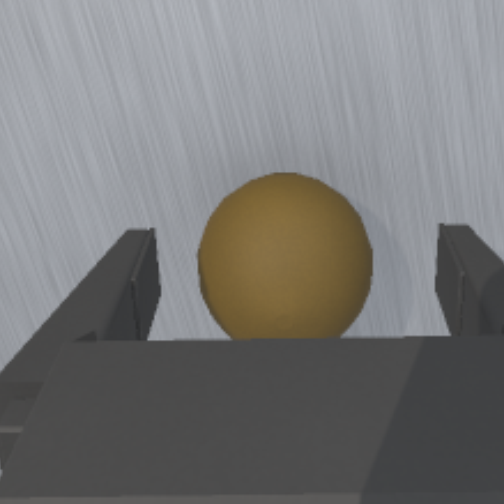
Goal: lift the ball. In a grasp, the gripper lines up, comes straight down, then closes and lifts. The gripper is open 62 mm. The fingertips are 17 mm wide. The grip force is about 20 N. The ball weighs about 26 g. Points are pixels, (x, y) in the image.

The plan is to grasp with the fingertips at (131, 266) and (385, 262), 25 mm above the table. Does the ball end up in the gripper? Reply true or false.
true
